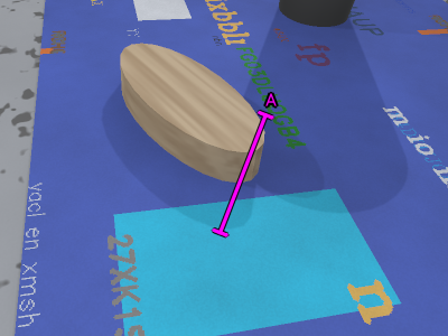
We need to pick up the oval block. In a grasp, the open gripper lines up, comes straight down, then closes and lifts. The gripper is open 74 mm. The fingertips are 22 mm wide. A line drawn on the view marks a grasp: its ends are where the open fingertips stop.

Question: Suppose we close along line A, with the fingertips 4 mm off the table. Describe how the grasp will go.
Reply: It slips out as the fingers close.
